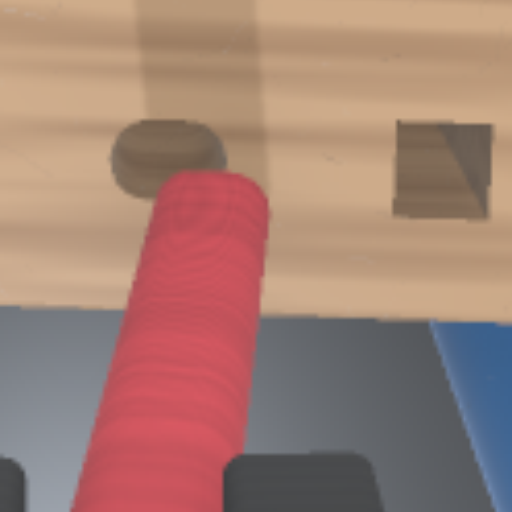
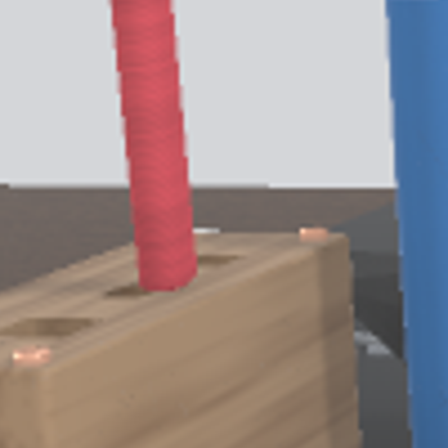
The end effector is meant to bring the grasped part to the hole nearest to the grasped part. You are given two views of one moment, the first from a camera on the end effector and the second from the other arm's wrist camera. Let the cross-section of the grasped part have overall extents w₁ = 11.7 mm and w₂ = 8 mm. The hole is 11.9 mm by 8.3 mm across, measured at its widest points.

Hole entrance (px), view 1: (168, 160)
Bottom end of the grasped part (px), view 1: (212, 208)
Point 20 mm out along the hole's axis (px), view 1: (174, 247)
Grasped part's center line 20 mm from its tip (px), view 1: (193, 310)
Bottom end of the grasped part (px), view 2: (168, 280)
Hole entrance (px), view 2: (132, 291)
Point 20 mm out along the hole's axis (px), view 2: (123, 168)
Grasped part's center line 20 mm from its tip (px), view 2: (157, 162)
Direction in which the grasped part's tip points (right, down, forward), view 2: [0.07, 0.94, 0.34]
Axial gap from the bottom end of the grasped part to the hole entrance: 0.9 mm
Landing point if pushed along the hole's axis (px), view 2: (169, 286)
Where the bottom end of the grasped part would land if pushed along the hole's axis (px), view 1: (211, 204)

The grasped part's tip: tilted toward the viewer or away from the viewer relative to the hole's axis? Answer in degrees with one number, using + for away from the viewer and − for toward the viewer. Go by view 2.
+8

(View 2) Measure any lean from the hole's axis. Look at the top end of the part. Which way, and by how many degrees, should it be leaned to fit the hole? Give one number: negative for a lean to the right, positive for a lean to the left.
-2°

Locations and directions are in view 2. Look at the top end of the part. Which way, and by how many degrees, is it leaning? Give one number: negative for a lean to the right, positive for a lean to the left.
+2°

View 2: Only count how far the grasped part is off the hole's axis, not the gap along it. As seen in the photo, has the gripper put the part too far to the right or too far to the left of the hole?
It has put it too far to the right.

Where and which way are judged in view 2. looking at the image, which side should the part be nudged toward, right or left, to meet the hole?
left

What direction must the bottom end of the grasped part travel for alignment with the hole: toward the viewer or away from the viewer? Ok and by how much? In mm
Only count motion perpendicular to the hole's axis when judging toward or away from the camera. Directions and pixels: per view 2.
2.0 mm toward

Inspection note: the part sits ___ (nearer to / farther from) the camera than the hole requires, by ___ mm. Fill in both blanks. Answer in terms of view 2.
Farther from, 2.0 mm

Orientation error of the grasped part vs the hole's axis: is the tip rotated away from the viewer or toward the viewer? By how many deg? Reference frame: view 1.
1 degree toward

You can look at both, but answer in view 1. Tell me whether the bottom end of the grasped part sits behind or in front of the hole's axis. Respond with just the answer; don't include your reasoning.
Behind

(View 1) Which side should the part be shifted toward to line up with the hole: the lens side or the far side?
the lens side

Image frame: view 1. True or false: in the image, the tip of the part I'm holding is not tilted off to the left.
True

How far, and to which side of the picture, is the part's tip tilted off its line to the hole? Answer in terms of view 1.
8° to the right
